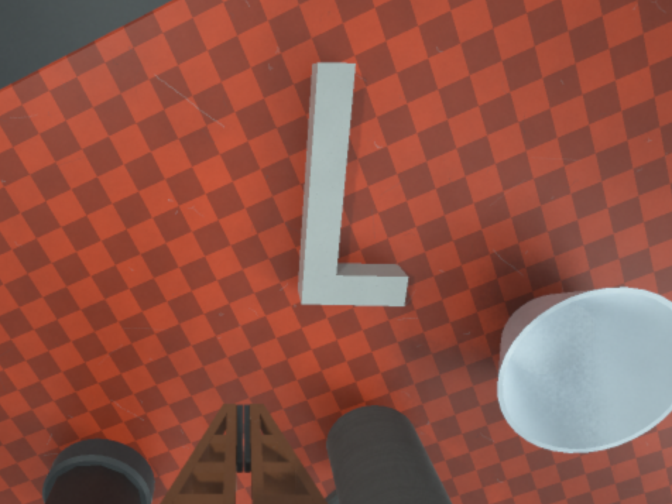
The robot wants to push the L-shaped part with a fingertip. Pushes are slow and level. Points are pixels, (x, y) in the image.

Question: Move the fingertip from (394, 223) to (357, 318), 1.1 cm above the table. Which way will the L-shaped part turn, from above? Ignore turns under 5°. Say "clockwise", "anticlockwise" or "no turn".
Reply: clockwise
